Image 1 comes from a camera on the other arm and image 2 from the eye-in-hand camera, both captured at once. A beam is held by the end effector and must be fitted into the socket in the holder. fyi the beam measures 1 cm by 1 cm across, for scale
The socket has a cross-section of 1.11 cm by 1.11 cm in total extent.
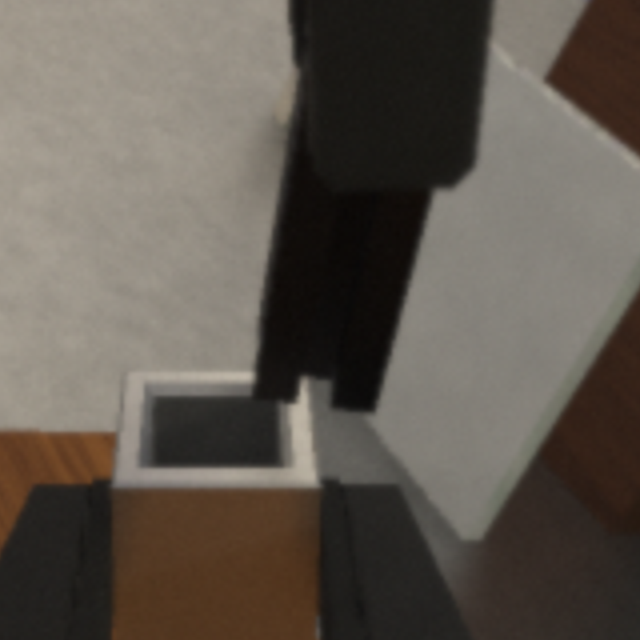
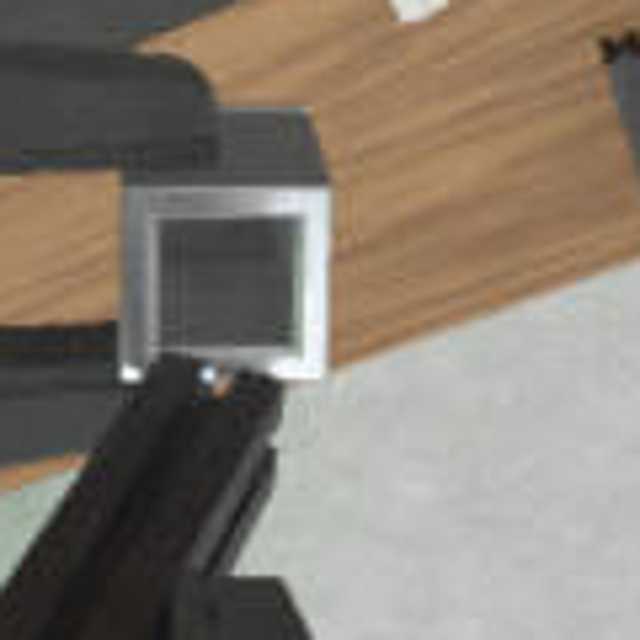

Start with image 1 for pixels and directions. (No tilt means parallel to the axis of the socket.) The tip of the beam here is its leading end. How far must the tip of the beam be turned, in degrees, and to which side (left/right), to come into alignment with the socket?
6 degrees, right

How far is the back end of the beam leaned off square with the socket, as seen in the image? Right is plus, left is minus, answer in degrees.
6°

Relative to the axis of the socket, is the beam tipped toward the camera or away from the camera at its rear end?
Toward

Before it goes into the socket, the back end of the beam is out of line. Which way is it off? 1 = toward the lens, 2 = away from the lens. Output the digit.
1

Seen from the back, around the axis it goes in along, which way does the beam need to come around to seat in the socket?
Counterclockwise

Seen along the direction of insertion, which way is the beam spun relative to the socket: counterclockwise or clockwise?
It's spun clockwise.
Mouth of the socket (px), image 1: [215, 423]
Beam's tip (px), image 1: [315, 357]
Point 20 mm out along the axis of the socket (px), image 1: [215, 212]
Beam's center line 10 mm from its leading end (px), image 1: [332, 277]
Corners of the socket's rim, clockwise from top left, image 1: [153, 387], [278, 387], [283, 462], [148, 462]
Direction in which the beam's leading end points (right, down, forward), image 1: [-0.09, 0.74, 0.67]
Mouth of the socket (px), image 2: [225, 286]
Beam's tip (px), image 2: [218, 418]
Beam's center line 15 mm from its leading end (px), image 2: [158, 521]
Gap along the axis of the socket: 7.0 mm
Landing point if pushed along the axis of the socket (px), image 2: [214, 380]
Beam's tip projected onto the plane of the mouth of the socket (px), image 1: [313, 429]

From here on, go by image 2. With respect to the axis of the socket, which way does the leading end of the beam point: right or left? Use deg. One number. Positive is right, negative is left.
20

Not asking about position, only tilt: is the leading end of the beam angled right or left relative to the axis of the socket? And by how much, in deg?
20° right
